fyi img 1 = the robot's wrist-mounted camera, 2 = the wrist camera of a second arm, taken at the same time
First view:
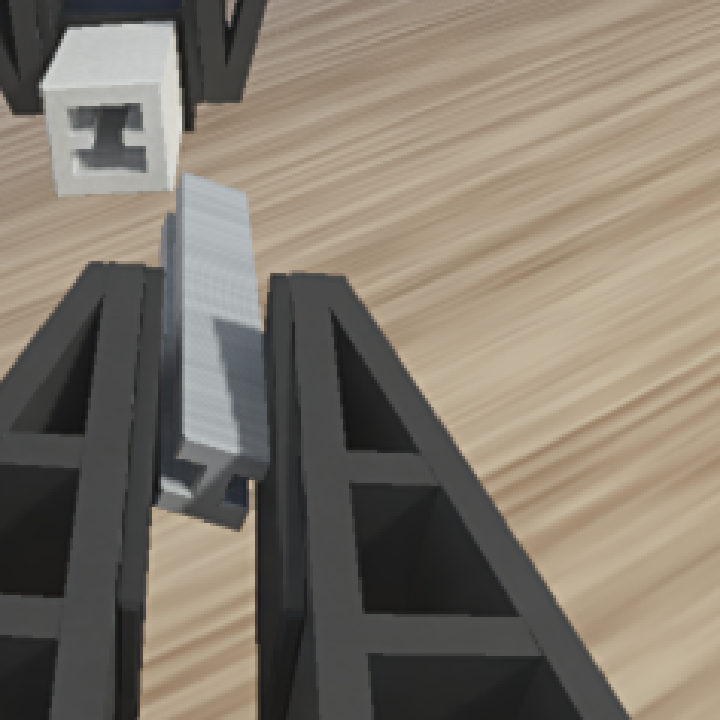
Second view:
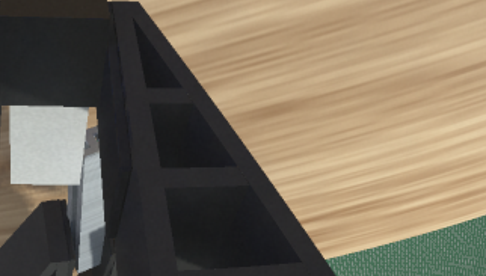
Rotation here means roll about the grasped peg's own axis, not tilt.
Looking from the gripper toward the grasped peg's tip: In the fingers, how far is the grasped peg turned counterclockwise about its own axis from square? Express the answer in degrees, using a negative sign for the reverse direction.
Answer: -17
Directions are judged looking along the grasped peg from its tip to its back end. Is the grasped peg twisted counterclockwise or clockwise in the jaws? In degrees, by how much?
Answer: 17 degrees counterclockwise
